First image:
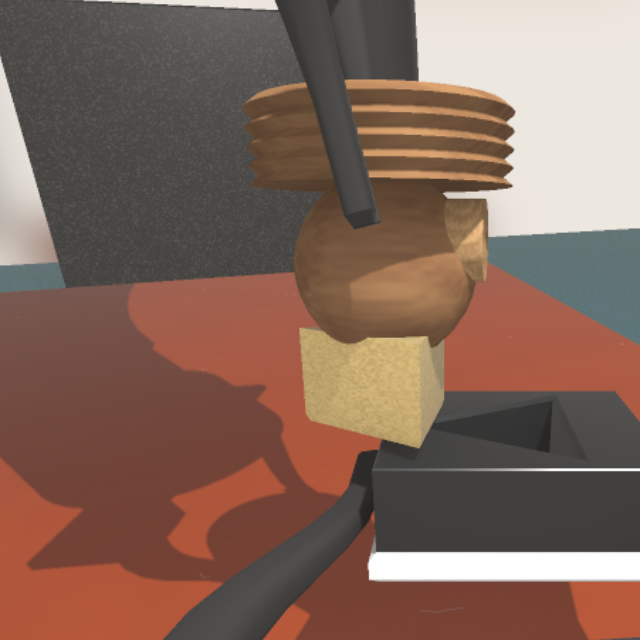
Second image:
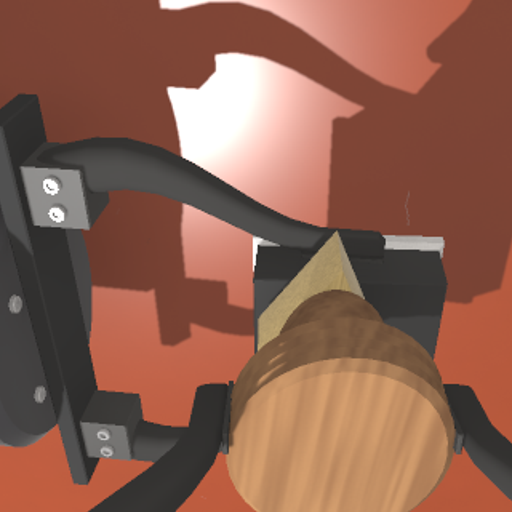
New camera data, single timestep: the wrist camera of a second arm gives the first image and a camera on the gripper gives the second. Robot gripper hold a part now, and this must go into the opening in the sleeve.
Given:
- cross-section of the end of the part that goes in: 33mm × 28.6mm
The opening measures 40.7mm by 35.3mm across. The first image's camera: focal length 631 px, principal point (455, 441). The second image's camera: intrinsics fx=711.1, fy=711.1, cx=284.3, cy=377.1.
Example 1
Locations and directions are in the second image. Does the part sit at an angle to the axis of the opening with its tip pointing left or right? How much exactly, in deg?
3° left
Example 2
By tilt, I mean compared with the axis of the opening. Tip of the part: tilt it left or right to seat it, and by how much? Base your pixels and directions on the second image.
Right by 3°
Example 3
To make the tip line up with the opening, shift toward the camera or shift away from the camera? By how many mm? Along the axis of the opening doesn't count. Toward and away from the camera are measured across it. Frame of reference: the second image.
28.1 mm away
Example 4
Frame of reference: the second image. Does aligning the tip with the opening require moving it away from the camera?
yes
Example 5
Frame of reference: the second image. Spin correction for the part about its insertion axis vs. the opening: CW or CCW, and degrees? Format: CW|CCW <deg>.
CCW 7
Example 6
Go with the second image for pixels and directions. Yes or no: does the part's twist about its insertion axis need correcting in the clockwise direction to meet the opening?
No
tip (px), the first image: (390, 423)
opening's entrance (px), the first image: (514, 423)
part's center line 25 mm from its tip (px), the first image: (387, 306)
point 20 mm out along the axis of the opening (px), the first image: (517, 337)
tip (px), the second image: (324, 292)
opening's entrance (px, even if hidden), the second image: (343, 367)
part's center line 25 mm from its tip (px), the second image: (329, 348)
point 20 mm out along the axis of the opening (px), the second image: (344, 413)
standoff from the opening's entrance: 2.5 mm
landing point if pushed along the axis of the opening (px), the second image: (324, 287)
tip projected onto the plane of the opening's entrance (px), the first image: (391, 434)
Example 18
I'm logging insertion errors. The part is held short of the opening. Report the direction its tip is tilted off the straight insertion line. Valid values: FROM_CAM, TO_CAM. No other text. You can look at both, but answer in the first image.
TO_CAM
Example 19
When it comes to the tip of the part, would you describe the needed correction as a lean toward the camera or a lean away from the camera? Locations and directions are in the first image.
Away
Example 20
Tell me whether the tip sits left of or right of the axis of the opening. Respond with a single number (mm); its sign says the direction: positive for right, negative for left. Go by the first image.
-27.6
